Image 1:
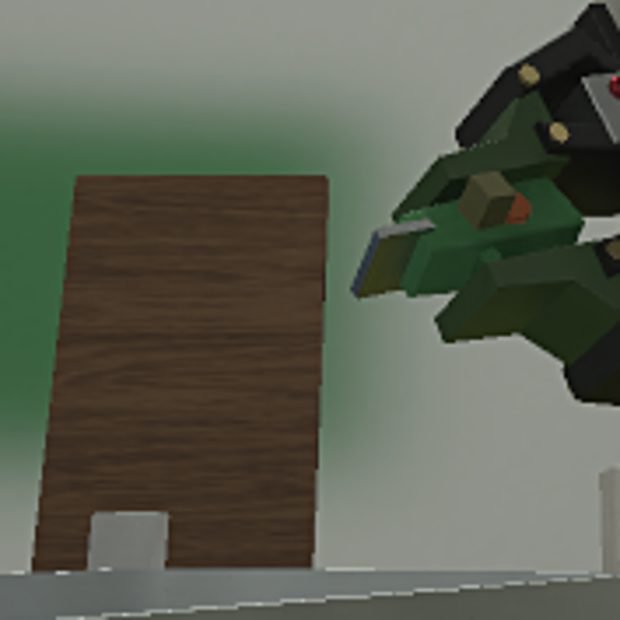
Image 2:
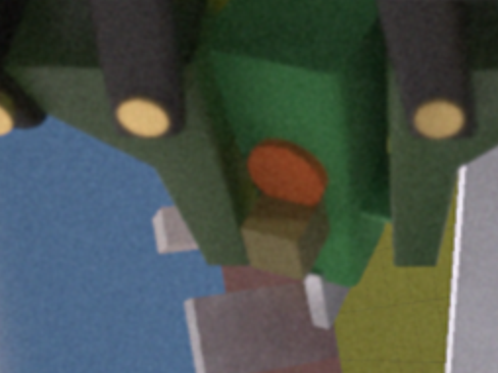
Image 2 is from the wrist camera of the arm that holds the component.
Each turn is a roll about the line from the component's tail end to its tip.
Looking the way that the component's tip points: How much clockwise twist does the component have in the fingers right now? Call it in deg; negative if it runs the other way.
19

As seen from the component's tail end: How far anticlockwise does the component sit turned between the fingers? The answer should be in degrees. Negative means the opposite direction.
-19
